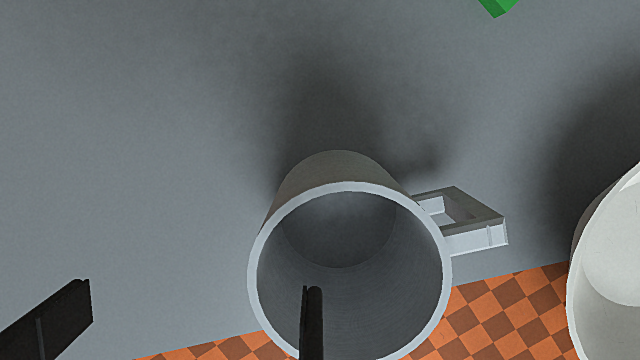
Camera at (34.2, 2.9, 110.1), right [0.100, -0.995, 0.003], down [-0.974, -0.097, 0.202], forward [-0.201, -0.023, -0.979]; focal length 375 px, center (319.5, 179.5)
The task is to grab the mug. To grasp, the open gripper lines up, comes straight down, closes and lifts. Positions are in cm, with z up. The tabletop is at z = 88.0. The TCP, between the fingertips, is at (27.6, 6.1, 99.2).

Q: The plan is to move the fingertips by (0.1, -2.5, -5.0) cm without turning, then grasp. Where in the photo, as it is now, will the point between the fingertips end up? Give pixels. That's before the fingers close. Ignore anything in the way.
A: (289, 247)

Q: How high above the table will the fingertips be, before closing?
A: 6.2 cm

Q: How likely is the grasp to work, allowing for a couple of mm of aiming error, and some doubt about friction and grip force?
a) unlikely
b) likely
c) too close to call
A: b
